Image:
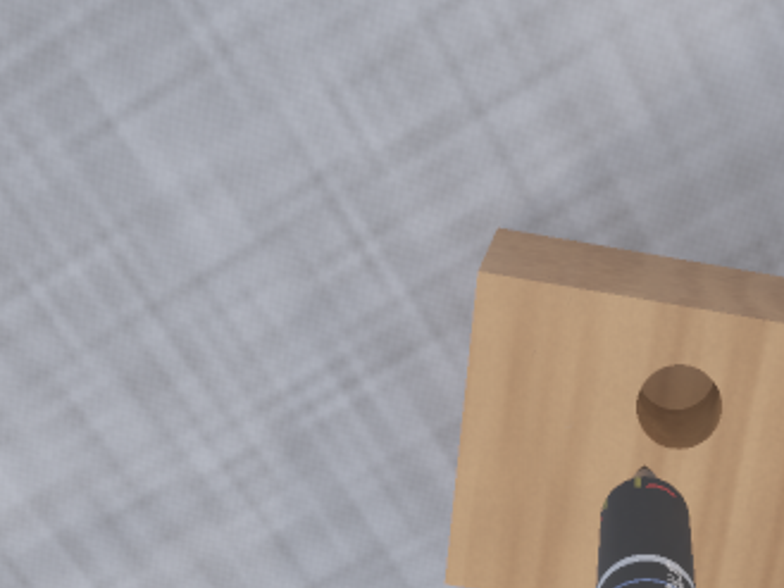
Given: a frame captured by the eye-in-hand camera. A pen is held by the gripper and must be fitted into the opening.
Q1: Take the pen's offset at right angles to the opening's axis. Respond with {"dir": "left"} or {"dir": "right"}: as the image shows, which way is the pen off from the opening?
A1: {"dir": "left"}
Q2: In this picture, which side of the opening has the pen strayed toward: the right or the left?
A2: It has strayed toward the left.
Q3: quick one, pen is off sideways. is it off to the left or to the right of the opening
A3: to the left
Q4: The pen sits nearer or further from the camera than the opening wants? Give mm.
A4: Nearer, 2.5 mm.
